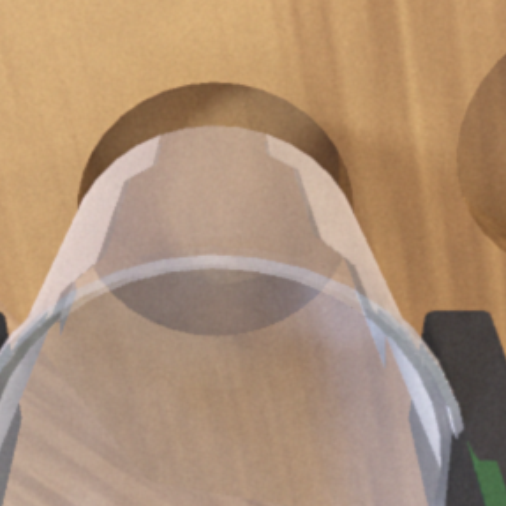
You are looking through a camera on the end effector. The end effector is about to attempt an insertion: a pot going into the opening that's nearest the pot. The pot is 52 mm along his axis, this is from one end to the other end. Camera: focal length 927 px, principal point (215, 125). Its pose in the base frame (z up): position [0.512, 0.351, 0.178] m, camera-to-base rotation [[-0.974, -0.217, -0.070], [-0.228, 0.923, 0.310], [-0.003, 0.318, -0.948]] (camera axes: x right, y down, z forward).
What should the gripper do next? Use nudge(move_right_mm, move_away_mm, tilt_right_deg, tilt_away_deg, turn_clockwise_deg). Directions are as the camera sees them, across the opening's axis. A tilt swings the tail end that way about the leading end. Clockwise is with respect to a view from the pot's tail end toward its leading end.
nudge(0.0, 0.1, 0, 0, 0)

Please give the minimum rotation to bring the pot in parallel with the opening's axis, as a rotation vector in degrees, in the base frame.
[0, 0, 0]

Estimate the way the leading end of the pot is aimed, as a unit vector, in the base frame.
[0.00, 0.00, -1.00]

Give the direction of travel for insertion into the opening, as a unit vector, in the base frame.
[0.00, 0.00, -1.00]

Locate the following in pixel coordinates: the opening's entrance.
(215, 215)

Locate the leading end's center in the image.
(215, 265)

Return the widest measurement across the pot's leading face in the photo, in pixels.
293 px

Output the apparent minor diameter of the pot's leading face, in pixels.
263 px

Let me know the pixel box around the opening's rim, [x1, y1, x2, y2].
[78, 82, 353, 335]

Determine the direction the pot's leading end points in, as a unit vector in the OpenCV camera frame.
[0.00, -0.32, 0.95]

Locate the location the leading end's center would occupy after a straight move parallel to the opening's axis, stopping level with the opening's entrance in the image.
(215, 214)
